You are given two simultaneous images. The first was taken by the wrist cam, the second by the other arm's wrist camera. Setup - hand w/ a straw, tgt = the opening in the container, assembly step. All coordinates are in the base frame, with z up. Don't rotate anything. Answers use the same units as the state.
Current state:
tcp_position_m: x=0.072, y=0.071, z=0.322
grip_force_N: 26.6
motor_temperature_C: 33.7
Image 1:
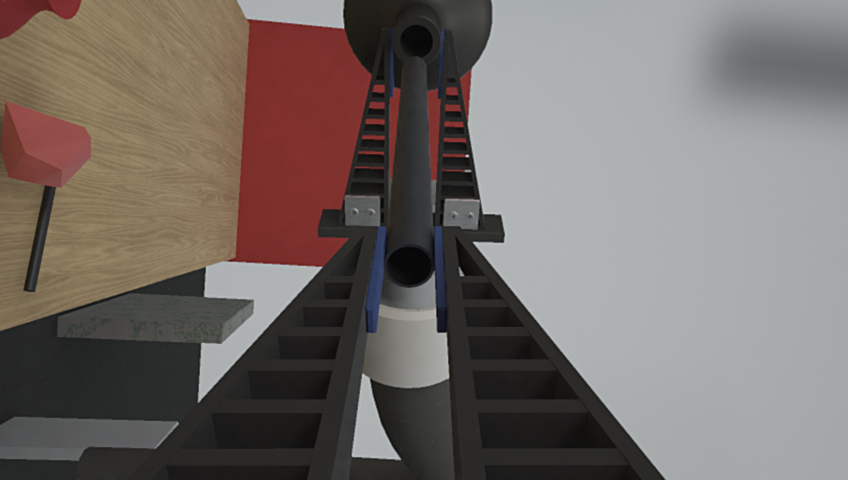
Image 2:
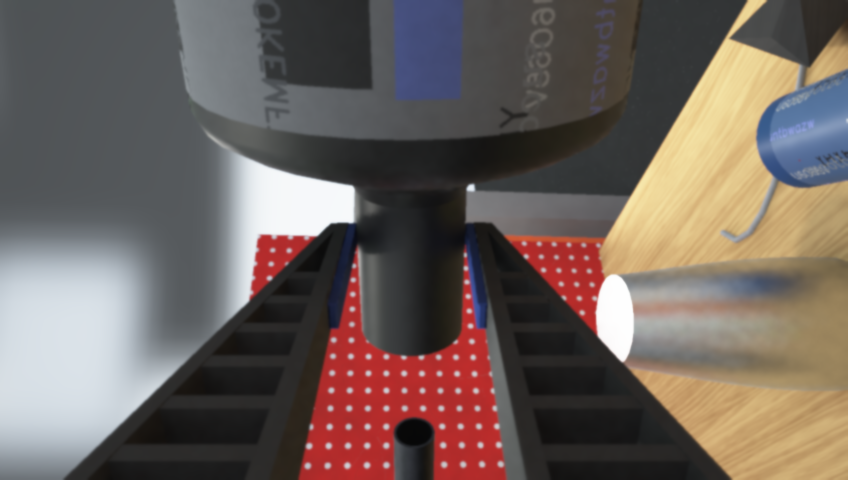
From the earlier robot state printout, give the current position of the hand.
x=0.072, y=0.071, z=0.322
